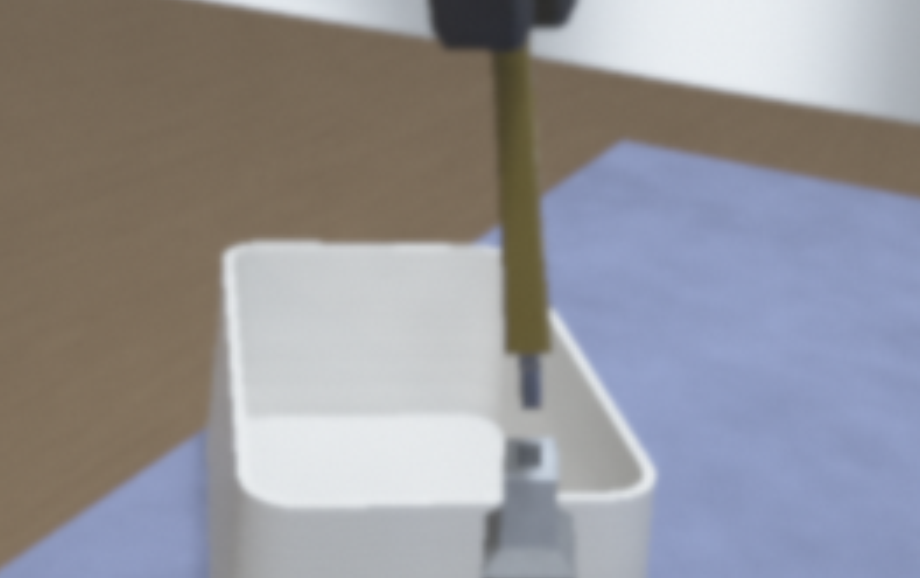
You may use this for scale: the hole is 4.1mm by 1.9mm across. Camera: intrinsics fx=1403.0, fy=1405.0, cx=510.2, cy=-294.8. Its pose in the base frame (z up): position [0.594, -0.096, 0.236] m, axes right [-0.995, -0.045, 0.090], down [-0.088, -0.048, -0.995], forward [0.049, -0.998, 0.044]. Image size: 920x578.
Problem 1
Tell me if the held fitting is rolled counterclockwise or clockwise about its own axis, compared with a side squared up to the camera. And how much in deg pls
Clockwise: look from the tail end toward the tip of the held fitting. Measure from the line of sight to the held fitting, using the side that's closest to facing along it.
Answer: Can't tell exactly from this view: probably between 21° clockwise and 13° counterclockwise. A closer look or another angle would help.

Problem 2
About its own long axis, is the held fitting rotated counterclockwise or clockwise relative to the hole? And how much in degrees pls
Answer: Hard to tell from this view: somewhere between 18° clockwise and 16° counterclockwise. A closer look or another angle would help.

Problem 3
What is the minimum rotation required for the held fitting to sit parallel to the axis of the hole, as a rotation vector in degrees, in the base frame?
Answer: [0, -4, 0]

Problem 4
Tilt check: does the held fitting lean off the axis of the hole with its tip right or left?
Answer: Right

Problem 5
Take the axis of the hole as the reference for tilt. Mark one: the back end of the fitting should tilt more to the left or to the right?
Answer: right

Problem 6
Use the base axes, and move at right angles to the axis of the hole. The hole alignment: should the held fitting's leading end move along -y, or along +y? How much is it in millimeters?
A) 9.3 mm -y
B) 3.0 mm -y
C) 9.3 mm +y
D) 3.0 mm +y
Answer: B

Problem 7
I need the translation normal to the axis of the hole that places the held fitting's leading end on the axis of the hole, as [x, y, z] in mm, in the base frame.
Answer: [0.2, -3.0, 0.0]

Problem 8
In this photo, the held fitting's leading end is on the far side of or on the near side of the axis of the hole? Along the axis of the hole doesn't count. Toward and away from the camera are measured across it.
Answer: Near side
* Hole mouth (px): (530, 454)
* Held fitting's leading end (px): (532, 399)
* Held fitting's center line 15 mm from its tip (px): (520, 206)
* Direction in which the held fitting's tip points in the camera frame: [0.06, 1.00, -0.05]
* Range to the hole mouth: 12.9 cm
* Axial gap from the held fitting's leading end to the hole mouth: 5.6 mm
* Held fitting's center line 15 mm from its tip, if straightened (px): (533, 206)
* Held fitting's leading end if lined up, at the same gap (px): (530, 383)
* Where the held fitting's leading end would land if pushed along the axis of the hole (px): (531, 472)
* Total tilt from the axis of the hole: 4°
